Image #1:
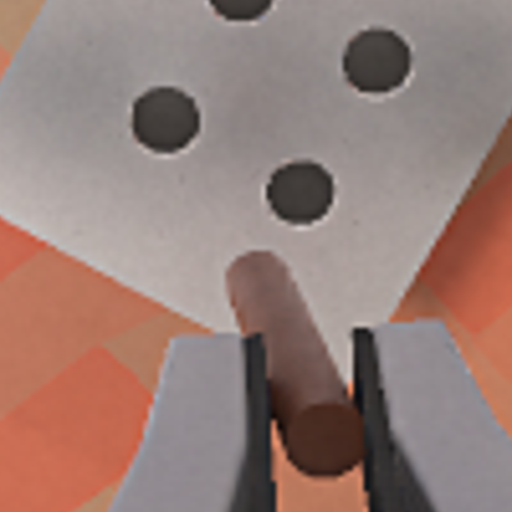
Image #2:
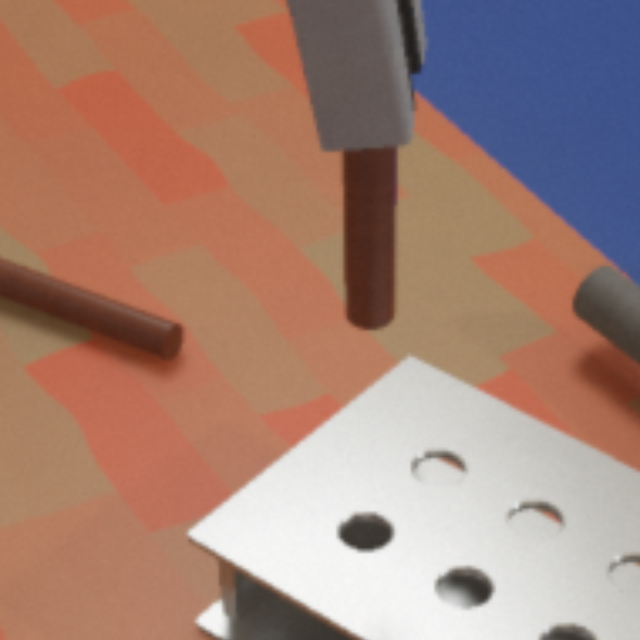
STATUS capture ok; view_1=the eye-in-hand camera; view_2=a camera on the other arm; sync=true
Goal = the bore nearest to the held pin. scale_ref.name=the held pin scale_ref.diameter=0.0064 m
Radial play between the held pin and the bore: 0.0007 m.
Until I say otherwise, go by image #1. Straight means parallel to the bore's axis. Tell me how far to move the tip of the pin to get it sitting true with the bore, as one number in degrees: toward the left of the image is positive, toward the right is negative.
-5°

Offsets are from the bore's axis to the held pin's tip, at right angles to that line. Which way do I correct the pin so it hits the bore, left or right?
right

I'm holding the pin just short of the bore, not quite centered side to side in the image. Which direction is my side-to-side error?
Leftward.

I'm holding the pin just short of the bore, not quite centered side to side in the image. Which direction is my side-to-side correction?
Rightward.
